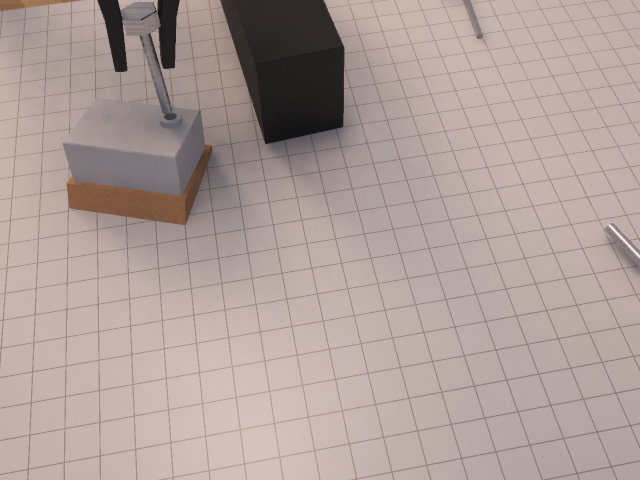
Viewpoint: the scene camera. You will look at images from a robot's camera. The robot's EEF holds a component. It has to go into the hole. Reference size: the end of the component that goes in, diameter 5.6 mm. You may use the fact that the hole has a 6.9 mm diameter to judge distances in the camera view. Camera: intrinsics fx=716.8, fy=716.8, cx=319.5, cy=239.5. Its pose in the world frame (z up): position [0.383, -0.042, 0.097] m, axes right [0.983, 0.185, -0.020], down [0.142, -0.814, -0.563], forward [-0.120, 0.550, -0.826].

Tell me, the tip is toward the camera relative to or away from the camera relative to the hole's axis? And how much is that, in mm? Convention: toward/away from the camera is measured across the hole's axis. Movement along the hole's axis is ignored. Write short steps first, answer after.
Tip at x=167, y=111, hole at x=170, y=116
Gap along the axis ≈ 2.3 mm
Pushed straight in, it lands at x=168, y=115
Its miss has a component of 1.4 px away from the camera
Scale that way ≈ 1.07 px/mm
Offset = 1.4 / 1.07 = 1.3 mm
Answer: away, 1.3 mm

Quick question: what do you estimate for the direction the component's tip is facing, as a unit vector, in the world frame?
[0.10, -0.15, -0.98]

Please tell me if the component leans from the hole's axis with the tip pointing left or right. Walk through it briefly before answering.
Tip at x=167, y=111
50 mm back along its center line: x=142, y=27
If it were straight, that would be at x=153, y=26
The difference has a component of 11.3 px left
At about 2.09 px/mm, that's 11.3 / 2.09 = 5.4 mm
Its back end leans asin(5.4 / 50) = 6° that way, so its tip points right
Answer: right

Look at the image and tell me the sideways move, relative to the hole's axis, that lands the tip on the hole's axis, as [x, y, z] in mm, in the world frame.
[1.4, -0.7, 0.1]

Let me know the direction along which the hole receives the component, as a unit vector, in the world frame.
[0.00, -0.19, -0.98]
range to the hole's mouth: 40.0 cm
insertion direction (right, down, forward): [-0.02, 0.71, 0.71]
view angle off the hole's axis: 55°
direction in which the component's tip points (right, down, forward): [0.09, 0.69, 0.72]
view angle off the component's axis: 56°
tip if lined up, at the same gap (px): x=169, y=112
